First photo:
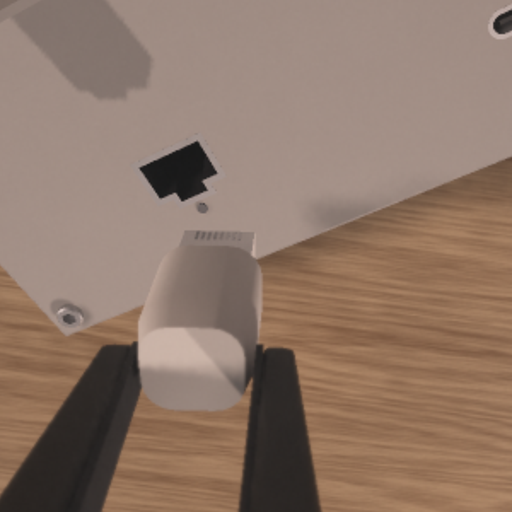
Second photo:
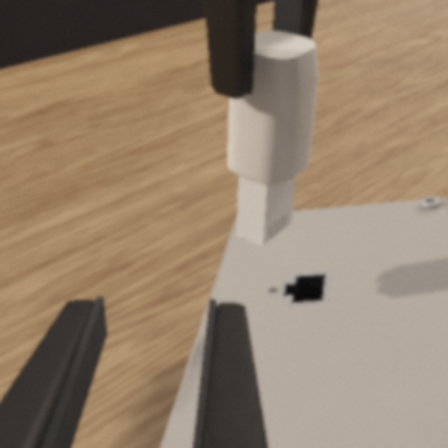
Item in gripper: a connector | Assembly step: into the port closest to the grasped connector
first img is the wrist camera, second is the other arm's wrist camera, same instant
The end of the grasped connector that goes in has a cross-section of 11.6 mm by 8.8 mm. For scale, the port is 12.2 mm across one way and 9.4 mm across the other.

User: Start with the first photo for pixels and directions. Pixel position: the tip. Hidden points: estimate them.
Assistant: [220, 249]
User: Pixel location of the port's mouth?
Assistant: [178, 170]
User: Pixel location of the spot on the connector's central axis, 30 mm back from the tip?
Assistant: [200, 335]
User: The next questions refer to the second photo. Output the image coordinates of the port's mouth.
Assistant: [309, 288]
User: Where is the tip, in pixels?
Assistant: [264, 230]
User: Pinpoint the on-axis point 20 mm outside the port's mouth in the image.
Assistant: [298, 210]
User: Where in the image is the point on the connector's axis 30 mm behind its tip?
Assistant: [273, 93]
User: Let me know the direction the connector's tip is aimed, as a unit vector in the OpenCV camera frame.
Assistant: [-0.05, 0.77, 0.64]
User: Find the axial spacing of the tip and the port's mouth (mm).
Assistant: 19 mm
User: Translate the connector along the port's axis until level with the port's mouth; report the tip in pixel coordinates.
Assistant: [276, 303]
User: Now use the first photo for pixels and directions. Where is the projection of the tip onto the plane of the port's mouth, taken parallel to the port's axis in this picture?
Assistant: [224, 189]
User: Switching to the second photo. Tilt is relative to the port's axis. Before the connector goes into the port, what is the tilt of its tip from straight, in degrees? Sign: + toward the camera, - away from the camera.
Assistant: -6°
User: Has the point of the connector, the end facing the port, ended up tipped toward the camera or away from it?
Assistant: Away from it
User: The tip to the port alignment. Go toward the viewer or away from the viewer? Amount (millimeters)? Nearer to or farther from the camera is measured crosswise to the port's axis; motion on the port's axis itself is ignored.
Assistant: away, 4 mm
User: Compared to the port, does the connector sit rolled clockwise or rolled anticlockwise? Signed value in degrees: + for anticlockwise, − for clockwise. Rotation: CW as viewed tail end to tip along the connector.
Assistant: -26
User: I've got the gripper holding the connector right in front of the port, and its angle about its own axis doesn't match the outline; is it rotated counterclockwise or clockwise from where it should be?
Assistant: It's rotated 26° clockwise from where it should be.
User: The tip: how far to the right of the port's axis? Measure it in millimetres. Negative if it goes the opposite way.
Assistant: -8
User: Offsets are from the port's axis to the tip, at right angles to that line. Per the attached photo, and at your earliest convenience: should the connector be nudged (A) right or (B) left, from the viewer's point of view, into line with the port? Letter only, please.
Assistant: A
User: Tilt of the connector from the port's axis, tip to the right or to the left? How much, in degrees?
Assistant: left, 12°
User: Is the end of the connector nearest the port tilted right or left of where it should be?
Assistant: left
